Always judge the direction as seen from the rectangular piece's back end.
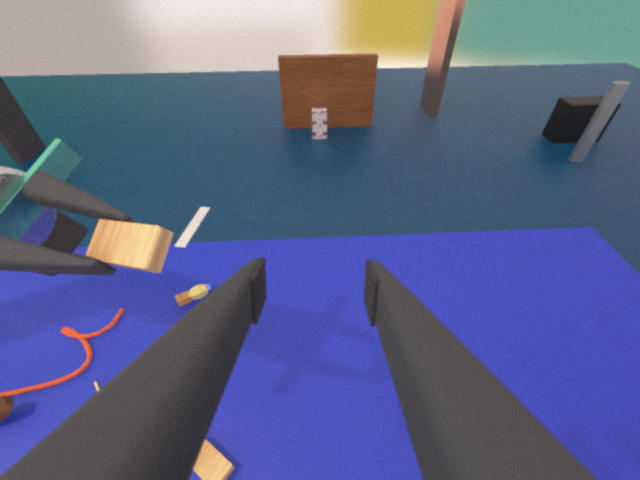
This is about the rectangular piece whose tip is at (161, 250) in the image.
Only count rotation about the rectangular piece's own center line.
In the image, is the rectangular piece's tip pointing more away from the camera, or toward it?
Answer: toward
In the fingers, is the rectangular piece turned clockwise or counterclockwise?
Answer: clockwise
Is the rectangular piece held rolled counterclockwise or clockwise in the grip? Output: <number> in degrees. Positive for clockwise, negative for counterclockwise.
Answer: +11
